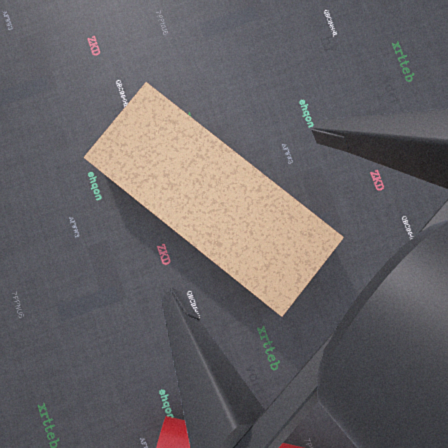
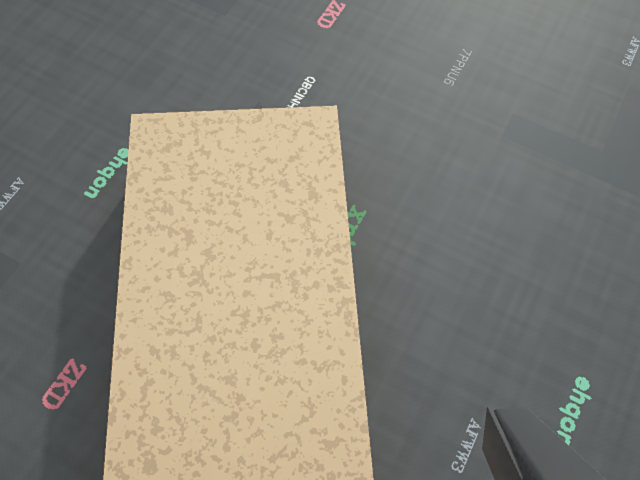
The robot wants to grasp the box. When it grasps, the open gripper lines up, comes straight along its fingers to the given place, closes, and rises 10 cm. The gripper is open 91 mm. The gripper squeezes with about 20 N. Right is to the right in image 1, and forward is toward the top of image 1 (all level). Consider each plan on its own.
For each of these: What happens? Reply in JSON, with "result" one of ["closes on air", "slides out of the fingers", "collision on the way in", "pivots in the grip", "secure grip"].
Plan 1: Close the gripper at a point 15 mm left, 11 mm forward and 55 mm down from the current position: {"result": "secure grip"}
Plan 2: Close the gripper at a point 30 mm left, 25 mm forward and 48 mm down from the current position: {"result": "secure grip"}
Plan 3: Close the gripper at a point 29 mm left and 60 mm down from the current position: {"result": "collision on the way in"}
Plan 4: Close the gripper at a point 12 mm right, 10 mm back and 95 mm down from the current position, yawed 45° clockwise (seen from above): {"result": "collision on the way in"}
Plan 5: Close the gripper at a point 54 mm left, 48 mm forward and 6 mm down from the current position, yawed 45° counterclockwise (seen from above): {"result": "closes on air"}
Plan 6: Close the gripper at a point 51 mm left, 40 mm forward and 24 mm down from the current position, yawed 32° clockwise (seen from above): {"result": "closes on air"}
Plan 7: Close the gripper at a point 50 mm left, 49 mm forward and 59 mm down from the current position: {"result": "secure grip"}
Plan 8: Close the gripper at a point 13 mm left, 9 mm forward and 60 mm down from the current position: {"result": "secure grip"}
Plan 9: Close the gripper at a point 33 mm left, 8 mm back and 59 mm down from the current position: {"result": "collision on the way in"}
